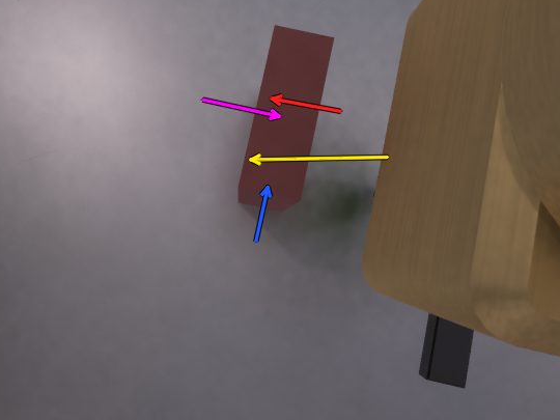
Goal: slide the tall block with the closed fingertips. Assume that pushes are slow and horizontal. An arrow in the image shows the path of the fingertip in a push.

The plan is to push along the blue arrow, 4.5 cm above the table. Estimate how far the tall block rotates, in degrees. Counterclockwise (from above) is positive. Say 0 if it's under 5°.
0
